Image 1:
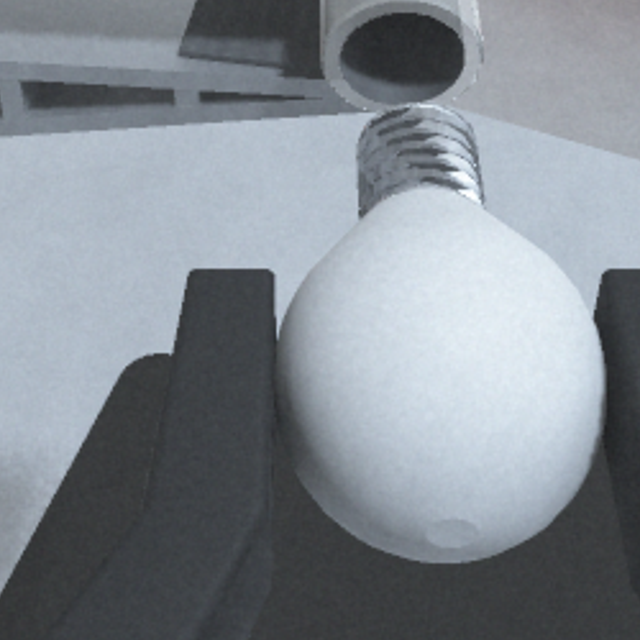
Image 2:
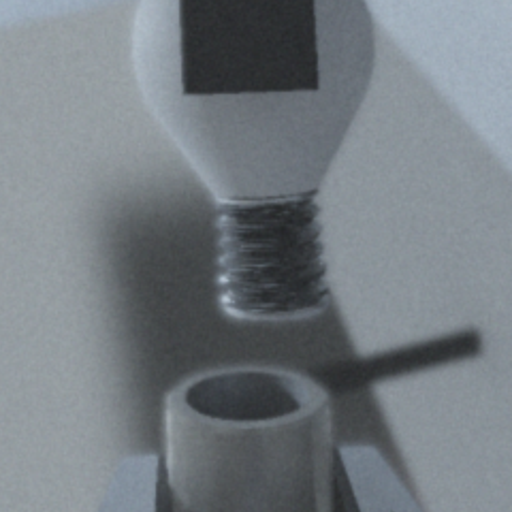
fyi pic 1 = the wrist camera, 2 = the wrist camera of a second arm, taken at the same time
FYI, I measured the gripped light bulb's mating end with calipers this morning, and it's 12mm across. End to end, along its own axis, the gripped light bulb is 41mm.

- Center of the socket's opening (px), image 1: x=402, y=60
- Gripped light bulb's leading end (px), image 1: x=415, y=143
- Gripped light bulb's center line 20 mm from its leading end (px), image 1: x=430, y=305
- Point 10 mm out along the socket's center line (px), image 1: x=407, y=131
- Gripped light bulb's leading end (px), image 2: x=277, y=306
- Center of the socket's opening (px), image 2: x=246, y=394
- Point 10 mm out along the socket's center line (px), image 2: x=241, y=289
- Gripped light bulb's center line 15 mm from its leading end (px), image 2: x=263, y=159
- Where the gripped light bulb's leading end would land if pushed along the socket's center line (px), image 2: x=281, y=388
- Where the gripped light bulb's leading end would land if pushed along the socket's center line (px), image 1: x=411, y=87
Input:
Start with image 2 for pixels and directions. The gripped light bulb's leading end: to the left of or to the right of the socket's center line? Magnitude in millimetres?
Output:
Right, 3.7 mm
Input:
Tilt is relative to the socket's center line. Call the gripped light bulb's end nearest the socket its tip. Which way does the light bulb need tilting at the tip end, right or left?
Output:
Left
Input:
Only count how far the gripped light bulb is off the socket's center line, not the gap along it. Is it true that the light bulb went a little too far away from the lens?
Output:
Yes
